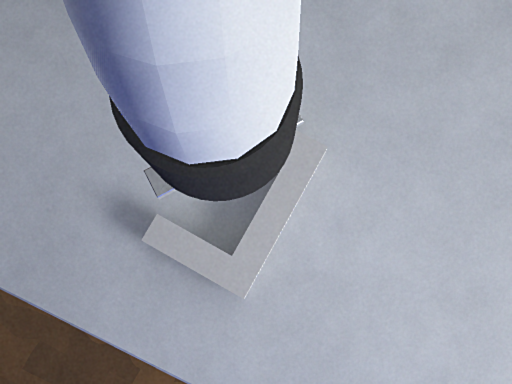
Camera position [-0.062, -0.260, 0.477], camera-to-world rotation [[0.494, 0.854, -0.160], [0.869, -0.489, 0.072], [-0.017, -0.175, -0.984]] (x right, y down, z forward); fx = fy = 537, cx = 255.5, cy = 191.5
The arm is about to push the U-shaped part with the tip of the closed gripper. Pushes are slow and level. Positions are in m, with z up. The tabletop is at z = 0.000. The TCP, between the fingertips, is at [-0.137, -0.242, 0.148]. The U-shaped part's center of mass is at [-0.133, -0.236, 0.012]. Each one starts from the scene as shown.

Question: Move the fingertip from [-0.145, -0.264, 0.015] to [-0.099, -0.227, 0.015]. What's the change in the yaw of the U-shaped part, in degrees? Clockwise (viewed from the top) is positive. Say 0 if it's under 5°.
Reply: -8

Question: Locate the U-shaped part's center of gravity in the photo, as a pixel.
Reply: [248, 201]

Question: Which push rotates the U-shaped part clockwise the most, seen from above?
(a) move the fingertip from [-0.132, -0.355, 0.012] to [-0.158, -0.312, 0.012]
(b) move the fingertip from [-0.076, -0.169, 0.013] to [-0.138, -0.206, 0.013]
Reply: (a)
